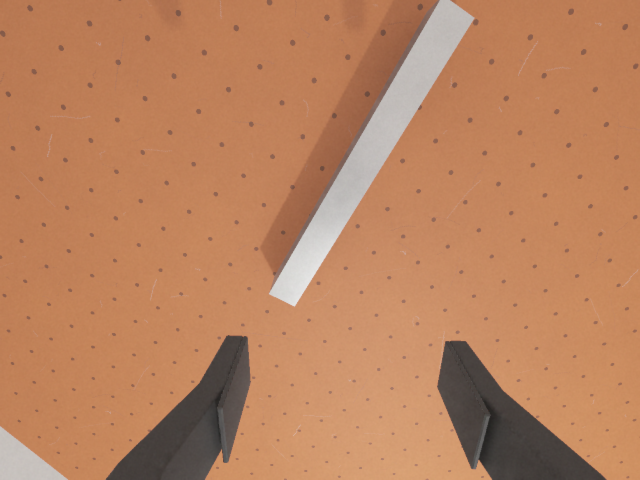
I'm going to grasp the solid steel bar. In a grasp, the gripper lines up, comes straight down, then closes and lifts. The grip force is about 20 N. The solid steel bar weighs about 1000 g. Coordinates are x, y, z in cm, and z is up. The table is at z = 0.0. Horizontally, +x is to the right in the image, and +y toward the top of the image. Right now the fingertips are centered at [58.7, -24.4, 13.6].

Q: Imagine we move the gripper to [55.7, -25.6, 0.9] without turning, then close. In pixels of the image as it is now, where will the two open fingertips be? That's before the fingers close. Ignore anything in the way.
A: [247, 258] and [344, 260]

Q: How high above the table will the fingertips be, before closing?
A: 0.9 cm

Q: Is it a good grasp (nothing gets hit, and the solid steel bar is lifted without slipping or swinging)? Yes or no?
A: No

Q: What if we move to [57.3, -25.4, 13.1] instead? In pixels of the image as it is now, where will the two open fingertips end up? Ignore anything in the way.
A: [221, 369] and [400, 374]

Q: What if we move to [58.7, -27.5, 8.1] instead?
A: [273, 336] and [402, 339]

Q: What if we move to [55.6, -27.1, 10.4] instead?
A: [206, 359] and [352, 362]

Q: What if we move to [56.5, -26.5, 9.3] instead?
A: [230, 336] and [369, 340]

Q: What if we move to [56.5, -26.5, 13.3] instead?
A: [204, 394] and [380, 398]

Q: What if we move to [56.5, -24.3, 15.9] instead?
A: [168, 402] and [396, 407]

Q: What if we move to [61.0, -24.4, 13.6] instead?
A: [308, 360] and [500, 364]
